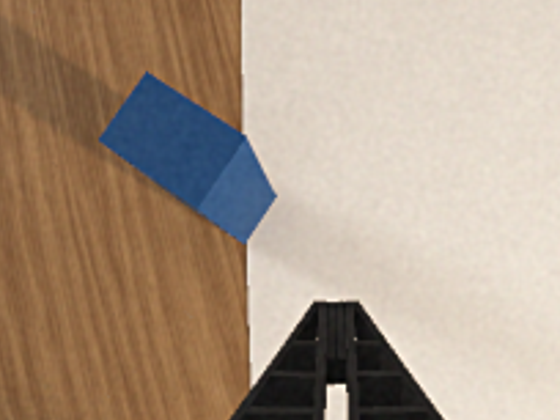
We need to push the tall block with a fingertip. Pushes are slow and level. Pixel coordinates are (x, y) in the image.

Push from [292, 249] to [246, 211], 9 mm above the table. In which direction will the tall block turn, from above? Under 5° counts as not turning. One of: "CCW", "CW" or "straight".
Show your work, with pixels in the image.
In the image, it goes mostly left.
The center of mass is at [203, 173]. Projected to the push's height, it's at [223, 194].
The push's line passes through the center of mass.
Pushing left, through the center of mass, slides it with almost no turn.
Answer: straight
